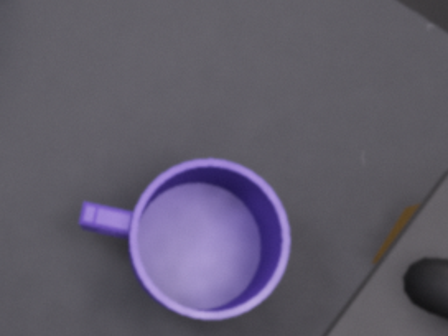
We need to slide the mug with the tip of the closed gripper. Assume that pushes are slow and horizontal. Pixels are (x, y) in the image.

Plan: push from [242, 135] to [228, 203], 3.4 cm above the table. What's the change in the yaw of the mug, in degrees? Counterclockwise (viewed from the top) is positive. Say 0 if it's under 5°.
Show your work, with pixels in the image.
In the image, it goes mostly down.
The center of mass is at [191, 241].
The push's line passes right of the center of mass.
Pushing down, right of the center of mass, turns it clockwise.
Answer: -21
